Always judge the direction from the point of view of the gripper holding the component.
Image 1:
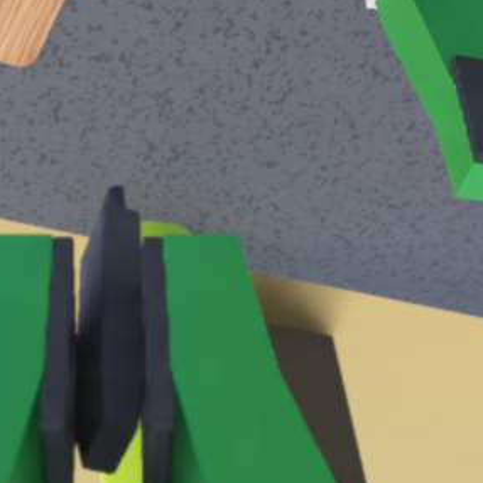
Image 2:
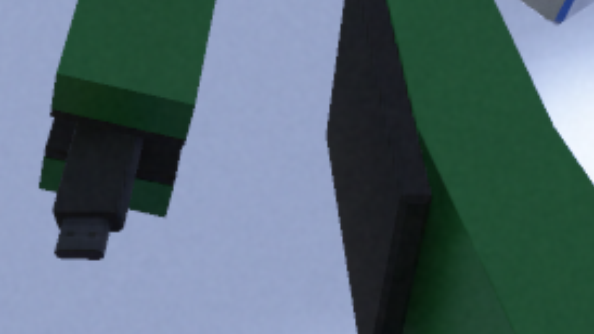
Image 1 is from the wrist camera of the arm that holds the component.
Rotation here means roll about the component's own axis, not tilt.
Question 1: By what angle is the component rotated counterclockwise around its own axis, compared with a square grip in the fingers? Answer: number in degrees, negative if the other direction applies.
-19
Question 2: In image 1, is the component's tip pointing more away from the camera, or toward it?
away
